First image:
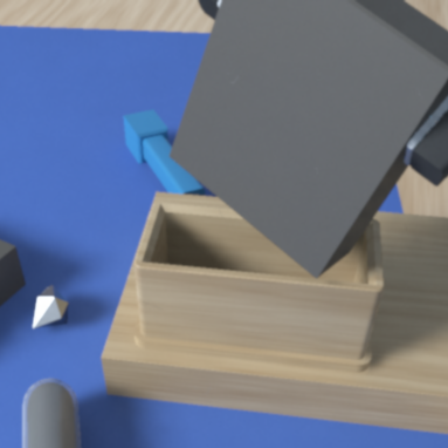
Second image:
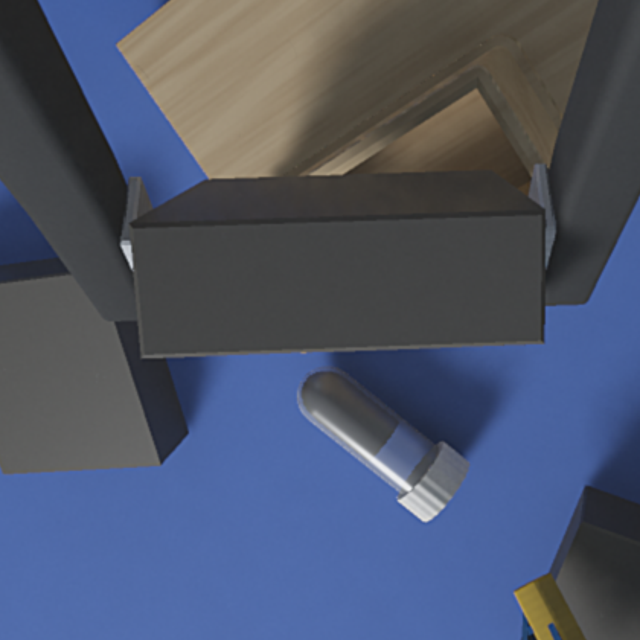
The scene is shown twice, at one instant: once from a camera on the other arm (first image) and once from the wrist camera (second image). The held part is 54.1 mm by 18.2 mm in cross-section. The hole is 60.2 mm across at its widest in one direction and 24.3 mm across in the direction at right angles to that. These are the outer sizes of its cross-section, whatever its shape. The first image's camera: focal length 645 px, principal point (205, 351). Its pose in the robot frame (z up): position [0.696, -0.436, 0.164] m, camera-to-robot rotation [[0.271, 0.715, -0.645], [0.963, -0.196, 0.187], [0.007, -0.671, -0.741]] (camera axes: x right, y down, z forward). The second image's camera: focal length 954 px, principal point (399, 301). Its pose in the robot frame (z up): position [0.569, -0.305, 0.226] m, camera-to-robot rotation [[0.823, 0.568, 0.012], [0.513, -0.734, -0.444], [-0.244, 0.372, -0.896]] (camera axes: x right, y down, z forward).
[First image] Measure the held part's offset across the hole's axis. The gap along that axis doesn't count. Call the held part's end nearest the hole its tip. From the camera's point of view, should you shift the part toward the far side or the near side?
The near side

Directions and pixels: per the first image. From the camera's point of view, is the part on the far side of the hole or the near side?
The far side

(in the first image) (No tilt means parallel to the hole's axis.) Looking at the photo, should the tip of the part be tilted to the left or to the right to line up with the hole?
To the right.

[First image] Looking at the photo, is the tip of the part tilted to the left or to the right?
To the left.

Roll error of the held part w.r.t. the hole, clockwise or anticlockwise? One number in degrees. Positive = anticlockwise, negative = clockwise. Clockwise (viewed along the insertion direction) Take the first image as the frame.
-31.6

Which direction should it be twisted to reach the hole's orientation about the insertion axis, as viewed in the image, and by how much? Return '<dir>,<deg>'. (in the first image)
counterclockwise,31.6

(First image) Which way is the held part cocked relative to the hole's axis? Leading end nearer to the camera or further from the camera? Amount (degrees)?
further, 1.4°

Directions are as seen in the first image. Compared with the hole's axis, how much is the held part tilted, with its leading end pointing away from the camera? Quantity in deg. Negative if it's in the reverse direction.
1.4

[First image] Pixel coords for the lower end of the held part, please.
(258, 206)

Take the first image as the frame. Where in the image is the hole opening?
(261, 241)

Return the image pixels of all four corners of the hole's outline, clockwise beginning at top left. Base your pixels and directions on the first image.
(165, 207), (367, 225), (369, 280), (149, 258)

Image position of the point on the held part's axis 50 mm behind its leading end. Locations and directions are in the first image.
(343, 35)

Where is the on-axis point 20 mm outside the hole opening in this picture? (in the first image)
(266, 180)

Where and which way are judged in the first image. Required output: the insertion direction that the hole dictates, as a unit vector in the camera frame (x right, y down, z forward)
[-0.01, 0.67, 0.74]

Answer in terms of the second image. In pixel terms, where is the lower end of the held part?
(350, 221)

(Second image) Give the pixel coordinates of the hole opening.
(382, 222)

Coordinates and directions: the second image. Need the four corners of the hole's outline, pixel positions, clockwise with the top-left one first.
(237, 242), (475, 90), (543, 199), (302, 335)

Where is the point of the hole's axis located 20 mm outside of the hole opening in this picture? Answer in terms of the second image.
(353, 254)

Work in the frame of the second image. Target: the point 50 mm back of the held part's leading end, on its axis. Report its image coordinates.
(343, 271)

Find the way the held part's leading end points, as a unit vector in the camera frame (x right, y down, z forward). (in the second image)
[-0.03, -0.22, 0.97]

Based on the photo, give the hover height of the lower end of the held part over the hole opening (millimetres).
8.7 mm

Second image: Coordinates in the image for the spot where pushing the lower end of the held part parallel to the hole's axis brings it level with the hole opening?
(363, 208)

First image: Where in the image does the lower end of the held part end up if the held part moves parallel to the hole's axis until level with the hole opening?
(256, 231)

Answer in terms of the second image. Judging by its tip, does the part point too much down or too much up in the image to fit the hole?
down

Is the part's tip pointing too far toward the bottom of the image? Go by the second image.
Yes

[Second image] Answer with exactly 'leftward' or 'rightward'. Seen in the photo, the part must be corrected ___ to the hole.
rightward
